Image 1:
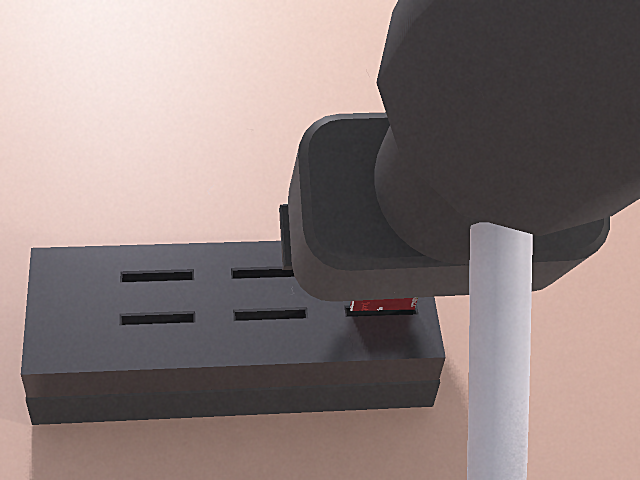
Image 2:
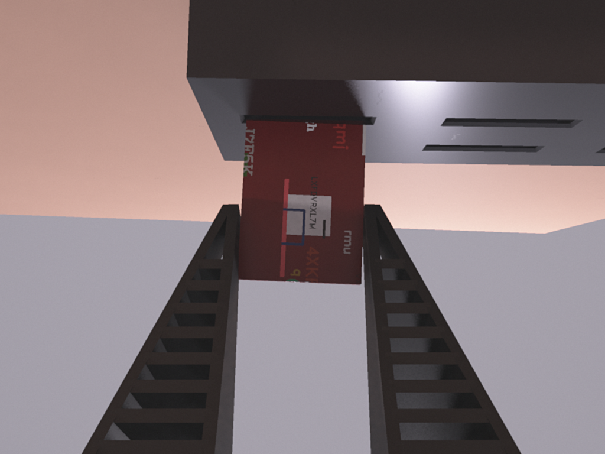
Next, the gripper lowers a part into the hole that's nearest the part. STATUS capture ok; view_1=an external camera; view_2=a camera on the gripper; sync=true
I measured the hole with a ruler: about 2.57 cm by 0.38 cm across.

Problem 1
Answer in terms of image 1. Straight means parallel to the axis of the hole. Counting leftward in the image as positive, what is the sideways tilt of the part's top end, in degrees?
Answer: -2°
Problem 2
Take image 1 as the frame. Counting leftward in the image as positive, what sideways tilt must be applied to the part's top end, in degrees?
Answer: 2°
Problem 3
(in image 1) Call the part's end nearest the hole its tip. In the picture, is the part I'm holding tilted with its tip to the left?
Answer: Yes
